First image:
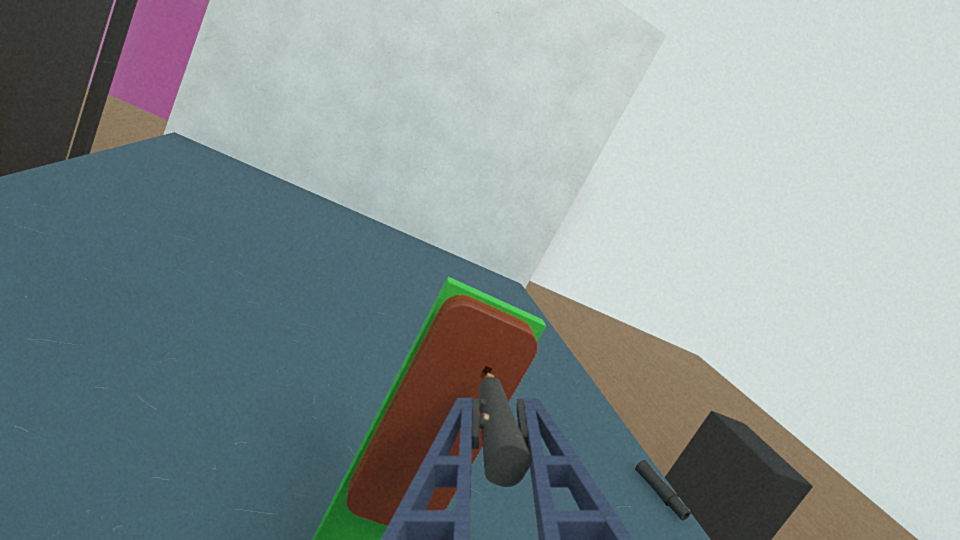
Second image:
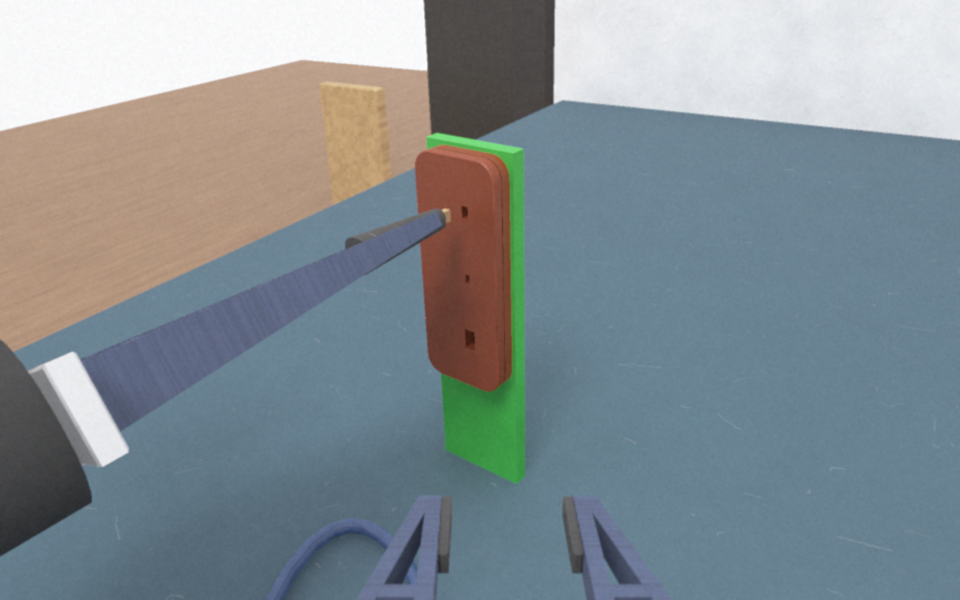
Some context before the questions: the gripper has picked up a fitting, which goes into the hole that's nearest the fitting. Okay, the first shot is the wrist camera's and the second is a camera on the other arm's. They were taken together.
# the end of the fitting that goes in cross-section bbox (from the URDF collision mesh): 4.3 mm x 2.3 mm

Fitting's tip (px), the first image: (487, 379)
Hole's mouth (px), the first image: (485, 372)
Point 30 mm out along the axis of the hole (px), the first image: (497, 422)
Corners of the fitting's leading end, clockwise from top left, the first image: (487, 372), (493, 375), (487, 385), (481, 383)
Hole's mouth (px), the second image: (464, 212)
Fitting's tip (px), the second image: (448, 214)
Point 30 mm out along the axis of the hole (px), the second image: (408, 239)
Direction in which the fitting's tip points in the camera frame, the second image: [0.61, -0.37, 0.70]
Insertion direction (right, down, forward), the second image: [0.62, -0.37, 0.69]
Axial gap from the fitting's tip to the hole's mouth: 7.9 mm
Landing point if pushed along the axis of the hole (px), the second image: (462, 208)
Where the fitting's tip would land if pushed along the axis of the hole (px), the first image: (485, 367)
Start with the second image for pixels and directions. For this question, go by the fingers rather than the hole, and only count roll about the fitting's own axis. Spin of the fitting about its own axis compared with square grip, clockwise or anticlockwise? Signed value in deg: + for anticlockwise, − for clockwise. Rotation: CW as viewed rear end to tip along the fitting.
-27
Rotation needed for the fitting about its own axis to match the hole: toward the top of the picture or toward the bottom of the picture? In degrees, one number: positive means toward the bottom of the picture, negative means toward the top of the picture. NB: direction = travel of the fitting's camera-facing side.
0
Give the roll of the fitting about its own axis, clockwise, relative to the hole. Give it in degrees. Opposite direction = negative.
0
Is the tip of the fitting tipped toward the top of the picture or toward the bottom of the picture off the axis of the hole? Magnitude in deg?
0 deg
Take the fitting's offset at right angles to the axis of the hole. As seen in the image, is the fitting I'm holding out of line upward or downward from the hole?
upward
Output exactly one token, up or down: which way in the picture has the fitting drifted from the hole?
up
